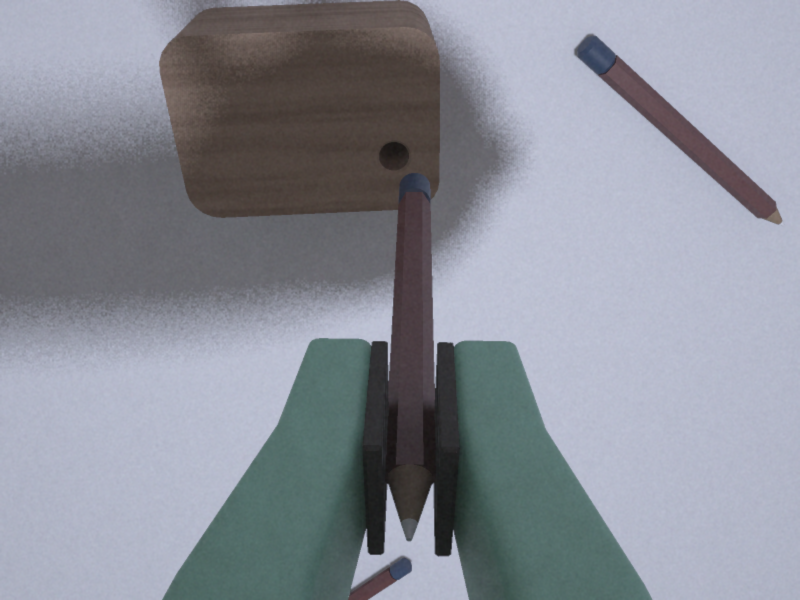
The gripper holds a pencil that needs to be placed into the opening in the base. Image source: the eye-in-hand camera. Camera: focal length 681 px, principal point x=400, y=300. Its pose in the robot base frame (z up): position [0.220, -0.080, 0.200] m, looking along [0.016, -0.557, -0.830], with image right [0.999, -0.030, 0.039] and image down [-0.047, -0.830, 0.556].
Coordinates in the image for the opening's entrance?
x=394, y=157

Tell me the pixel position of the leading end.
x=414, y=184

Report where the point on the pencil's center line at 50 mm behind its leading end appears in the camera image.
x=412, y=314

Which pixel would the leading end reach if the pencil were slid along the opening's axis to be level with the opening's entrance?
x=410, y=156

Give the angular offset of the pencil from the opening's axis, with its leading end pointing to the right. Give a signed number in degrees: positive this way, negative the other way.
4

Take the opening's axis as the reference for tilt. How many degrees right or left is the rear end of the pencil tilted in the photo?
4° left.

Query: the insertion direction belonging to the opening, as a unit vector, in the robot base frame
[0.00, 0.00, -1.00]

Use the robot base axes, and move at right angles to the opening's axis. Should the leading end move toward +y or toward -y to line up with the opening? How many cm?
0.00 cm

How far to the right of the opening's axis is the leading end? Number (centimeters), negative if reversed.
0.44

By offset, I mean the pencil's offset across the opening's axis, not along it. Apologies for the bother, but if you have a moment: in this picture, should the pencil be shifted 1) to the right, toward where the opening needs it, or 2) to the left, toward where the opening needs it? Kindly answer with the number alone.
2

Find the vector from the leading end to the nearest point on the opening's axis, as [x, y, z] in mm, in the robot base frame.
[-4.4, 0.0, 0.0]

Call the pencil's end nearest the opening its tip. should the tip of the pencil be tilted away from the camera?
yes

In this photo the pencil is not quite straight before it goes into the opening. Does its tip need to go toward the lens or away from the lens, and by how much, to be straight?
Away from the lens, 3°
